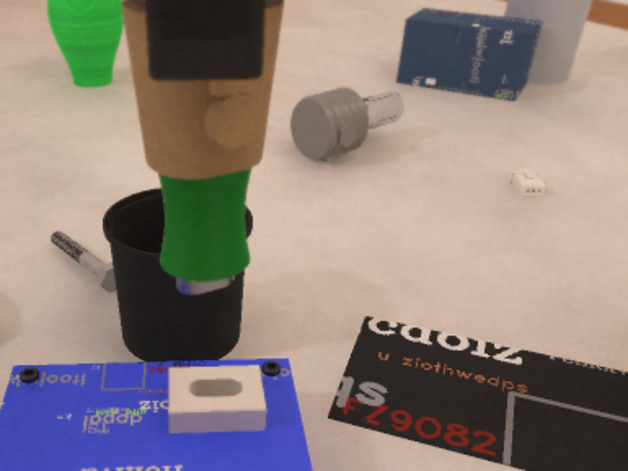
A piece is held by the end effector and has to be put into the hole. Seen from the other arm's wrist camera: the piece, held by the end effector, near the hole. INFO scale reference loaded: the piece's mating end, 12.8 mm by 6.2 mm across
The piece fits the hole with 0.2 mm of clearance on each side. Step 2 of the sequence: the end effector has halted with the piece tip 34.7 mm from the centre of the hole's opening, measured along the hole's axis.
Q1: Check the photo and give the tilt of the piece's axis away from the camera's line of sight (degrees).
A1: 58

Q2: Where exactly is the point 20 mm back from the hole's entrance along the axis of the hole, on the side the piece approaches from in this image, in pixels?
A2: (216, 321)

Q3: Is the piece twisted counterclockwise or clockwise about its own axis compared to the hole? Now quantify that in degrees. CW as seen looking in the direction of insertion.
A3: 24° counterclockwise

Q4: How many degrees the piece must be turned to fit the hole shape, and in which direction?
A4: 24° clockwise

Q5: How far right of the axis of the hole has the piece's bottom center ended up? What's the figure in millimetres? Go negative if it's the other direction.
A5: -2.4

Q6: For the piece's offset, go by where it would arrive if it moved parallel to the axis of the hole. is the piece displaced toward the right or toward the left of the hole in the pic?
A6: toward the left

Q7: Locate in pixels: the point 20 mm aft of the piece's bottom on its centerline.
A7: (204, 196)

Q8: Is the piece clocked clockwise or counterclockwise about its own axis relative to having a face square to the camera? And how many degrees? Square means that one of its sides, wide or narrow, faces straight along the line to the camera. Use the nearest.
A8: 26° counterclockwise

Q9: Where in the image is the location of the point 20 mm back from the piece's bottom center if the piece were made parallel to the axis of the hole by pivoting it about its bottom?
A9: (204, 197)

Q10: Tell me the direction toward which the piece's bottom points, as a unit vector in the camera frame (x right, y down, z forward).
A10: [0.00, 0.82, 0.58]

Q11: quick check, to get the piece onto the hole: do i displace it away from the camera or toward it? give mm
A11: away from the camera, 6.7 mm

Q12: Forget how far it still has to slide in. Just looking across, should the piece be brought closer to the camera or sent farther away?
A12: farther away

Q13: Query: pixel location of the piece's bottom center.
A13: (205, 284)

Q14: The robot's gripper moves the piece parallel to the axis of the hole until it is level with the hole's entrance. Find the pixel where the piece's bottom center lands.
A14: (206, 405)

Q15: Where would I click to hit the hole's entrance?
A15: (215, 387)

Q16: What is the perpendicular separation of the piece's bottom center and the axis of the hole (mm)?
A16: 7.1
